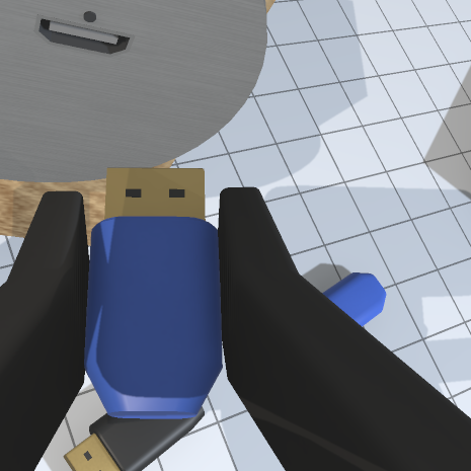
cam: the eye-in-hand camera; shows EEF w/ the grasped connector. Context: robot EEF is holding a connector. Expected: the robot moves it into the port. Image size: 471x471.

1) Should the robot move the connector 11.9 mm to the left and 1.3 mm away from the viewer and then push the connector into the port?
Not yet. Twist the connector 17.2° clockwise, as seen from its rear end. Then make that move, and slide it straight in.
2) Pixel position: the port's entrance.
[83, 38]
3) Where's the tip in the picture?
[155, 174]
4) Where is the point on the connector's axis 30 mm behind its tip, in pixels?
[152, 378]
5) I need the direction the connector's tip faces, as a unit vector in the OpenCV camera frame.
[0.01, -0.92, 0.40]
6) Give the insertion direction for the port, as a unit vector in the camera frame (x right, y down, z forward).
[0.00, -0.92, 0.40]
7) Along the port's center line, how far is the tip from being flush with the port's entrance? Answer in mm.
25.8 mm
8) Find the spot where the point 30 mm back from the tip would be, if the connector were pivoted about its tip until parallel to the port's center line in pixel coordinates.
[154, 378]
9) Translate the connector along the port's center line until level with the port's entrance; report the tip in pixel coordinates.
[156, 37]
